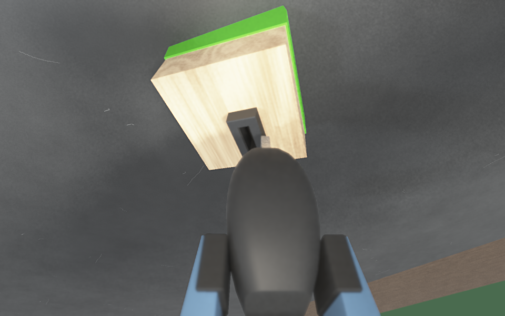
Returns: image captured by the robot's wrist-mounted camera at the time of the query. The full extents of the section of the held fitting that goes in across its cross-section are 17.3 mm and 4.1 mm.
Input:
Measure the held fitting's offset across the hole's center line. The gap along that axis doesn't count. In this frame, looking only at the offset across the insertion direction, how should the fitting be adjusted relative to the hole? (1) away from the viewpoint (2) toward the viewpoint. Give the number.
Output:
2

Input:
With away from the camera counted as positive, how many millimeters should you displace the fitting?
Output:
-1 mm

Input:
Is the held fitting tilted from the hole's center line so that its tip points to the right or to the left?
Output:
Left

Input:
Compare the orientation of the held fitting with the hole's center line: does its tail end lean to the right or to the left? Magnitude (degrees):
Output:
5° right

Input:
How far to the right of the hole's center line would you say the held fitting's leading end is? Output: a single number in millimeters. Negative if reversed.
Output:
8

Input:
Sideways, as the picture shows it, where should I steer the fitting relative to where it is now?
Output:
Further left

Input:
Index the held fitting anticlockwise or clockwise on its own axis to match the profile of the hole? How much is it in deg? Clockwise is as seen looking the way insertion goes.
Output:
17° anticlockwise

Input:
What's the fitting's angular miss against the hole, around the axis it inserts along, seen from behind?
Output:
17 degrees clockwise

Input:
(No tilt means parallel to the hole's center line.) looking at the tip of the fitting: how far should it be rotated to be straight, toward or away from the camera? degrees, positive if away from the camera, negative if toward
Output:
-10°

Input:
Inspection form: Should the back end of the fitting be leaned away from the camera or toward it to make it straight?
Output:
The back end should be leaned 10° away from the camera.

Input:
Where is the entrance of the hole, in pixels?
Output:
[248, 140]

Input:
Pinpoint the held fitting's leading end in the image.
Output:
[264, 149]

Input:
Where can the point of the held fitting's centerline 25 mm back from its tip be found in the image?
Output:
[267, 183]

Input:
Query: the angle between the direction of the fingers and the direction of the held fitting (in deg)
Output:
5

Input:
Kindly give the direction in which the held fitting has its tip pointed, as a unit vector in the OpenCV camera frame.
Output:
[0.00, -0.61, 0.79]

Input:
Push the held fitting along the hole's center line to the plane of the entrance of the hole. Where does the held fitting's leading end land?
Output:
[264, 144]

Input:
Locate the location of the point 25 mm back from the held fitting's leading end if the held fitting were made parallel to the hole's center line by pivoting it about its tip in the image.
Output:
[261, 190]
